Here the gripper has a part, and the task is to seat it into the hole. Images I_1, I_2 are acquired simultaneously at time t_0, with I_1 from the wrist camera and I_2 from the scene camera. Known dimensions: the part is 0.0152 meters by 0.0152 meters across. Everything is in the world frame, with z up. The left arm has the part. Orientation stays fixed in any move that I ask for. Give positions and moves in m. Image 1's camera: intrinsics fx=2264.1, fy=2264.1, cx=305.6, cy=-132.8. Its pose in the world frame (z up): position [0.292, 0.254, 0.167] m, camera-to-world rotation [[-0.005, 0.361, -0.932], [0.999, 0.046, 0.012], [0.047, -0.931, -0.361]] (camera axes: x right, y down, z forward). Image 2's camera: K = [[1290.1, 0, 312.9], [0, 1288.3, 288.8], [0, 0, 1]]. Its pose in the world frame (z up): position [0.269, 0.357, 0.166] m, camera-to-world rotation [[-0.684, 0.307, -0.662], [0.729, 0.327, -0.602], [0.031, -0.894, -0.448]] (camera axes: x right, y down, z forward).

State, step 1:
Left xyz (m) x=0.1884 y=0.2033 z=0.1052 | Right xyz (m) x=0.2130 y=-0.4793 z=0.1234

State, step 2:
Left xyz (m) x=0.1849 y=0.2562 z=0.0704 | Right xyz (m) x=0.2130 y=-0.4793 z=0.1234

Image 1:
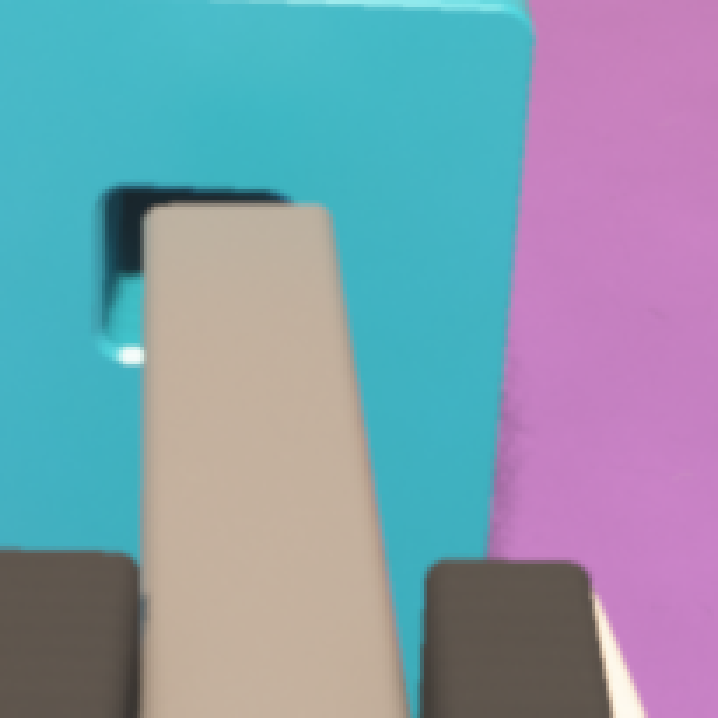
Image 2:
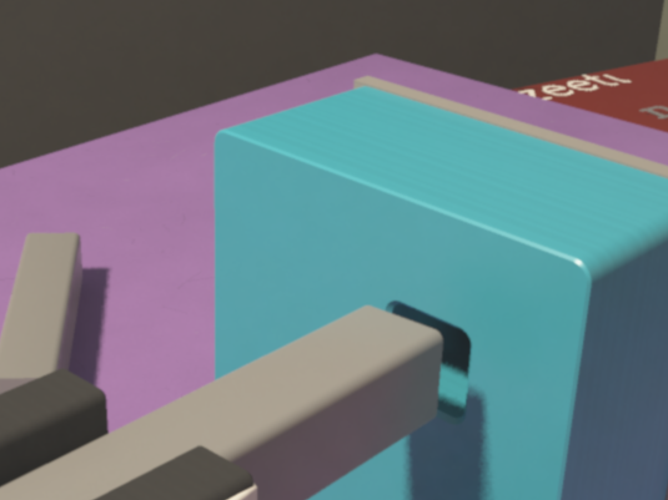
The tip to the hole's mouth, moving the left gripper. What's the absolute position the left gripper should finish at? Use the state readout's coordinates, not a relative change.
x=0.1729 y=0.2523 z=0.0640
